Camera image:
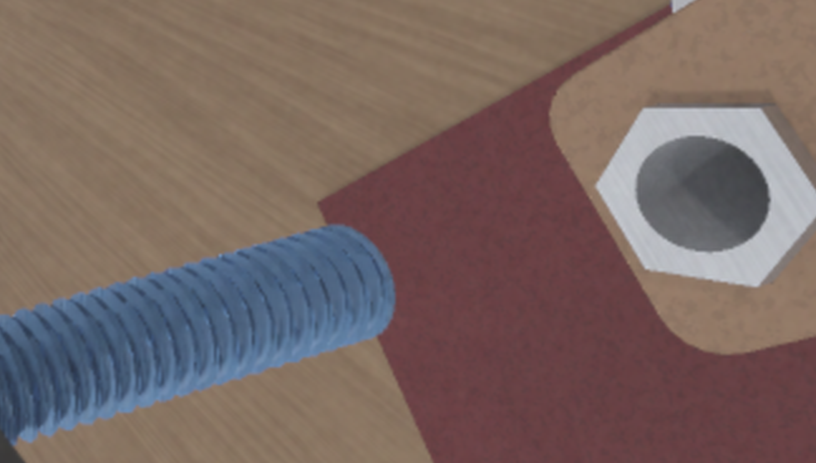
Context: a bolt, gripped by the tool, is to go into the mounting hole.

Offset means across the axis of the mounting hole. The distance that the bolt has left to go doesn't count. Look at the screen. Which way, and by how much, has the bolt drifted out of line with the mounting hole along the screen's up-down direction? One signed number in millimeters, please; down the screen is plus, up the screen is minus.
-2.4 mm
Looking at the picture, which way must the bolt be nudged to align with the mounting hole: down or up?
Down
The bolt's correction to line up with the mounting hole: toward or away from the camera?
Away
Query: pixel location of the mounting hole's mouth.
(698, 194)
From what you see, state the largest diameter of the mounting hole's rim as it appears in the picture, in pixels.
136 px
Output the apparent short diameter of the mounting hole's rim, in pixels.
114 px
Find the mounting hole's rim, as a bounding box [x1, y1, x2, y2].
[635, 136, 769, 252]
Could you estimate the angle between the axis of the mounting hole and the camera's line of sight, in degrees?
38°
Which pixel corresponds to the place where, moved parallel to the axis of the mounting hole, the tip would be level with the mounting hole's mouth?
(699, 180)
